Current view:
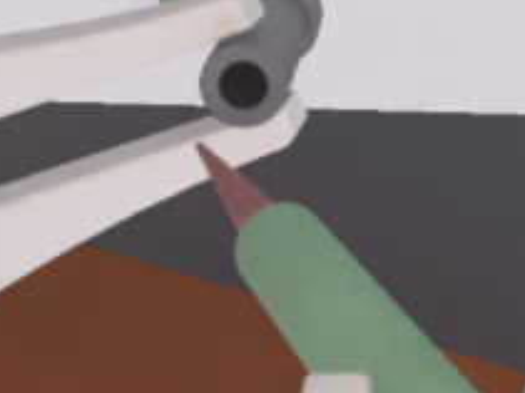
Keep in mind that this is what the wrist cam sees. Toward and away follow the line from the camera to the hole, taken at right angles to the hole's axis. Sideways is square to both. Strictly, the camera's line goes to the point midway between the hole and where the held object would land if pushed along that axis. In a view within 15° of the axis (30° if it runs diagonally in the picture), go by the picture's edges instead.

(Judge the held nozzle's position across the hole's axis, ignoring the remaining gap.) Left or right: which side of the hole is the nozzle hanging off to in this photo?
left
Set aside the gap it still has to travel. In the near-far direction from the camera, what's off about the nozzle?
It's too far from the camera.
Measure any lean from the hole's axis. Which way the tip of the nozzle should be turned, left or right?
It should be turned to the right.
